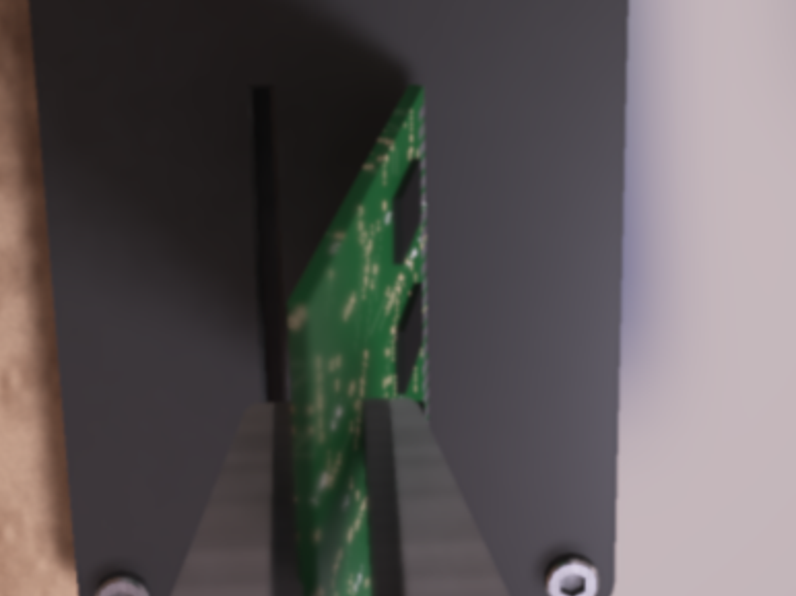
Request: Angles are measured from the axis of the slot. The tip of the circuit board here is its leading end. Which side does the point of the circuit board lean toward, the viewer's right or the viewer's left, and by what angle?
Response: The viewer's right, 12°
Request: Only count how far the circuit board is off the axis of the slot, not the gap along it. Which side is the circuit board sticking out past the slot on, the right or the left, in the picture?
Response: right
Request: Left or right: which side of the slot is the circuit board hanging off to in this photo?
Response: right
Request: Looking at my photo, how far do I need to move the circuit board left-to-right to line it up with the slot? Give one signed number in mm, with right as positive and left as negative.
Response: -17 mm
